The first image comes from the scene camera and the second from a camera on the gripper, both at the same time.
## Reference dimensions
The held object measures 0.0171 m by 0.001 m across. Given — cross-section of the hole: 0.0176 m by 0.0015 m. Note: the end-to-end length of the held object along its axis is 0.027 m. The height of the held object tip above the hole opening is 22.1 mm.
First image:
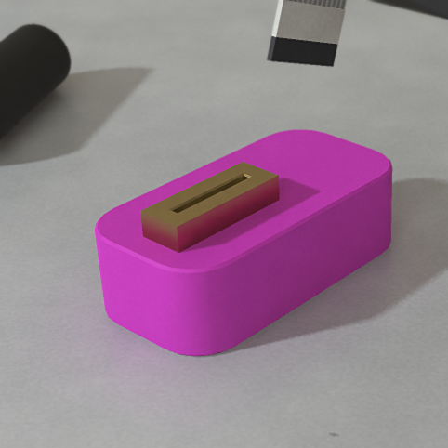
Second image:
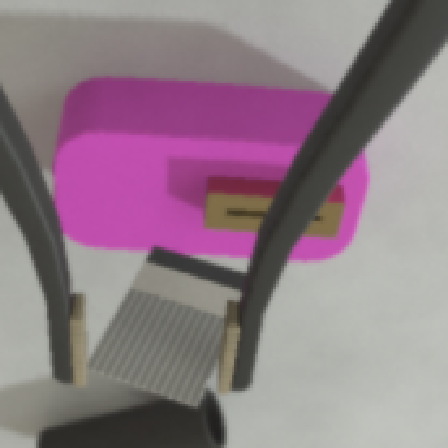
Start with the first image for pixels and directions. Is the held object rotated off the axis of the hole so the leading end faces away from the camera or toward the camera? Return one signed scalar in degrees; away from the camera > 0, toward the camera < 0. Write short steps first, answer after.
If it were straight, the held object would be seen about 69° from end-on
It's seen about 84° from end-on
Its back end leans 84 - 69 = 15° away from the camera, so its leading end points toward the camera
Final answer: -15
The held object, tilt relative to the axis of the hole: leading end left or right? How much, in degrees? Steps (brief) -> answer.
Leading end at (301, 63)
10 mm back along its center line: (313, 4)
If it were straight, that would be at (299, 5)
The difference has a component of 14.5 px right
At about 6.04 px/mm, that's 14.5 / 6.04 = 2.4 mm
Its back end leans asin(2.4 / 10) = 14° that way, so its leading end points left
Final answer: left, 14 degrees
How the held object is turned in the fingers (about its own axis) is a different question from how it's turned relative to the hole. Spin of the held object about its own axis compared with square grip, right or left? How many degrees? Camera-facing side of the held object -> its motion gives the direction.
0 degrees
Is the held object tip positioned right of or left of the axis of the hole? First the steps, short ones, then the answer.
Leading end at (301, 63), hole at (211, 192)
Gap along the axis ≈ 22.1 mm
Pushed straight in, it lands at (304, 180)
Its miss has a component of 93.1 px right
Scale that way ≈ 5.67 px/mm
Offset = 93.1 / 5.67 = 16.4 mm
Final answer: right
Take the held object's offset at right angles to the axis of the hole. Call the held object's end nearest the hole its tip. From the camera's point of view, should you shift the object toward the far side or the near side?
The near side
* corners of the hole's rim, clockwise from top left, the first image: (171, 209), (243, 174), (249, 176), (177, 212)
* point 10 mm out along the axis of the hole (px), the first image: (207, 140)
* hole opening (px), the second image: (274, 216)
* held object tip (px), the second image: (204, 262)
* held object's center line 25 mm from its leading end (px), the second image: (144, 378)
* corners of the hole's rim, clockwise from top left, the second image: (226, 210), (322, 217), (320, 223), (225, 216)
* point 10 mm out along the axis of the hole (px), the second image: (277, 255)
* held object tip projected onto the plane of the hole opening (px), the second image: (203, 171)
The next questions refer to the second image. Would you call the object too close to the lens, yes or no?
Yes
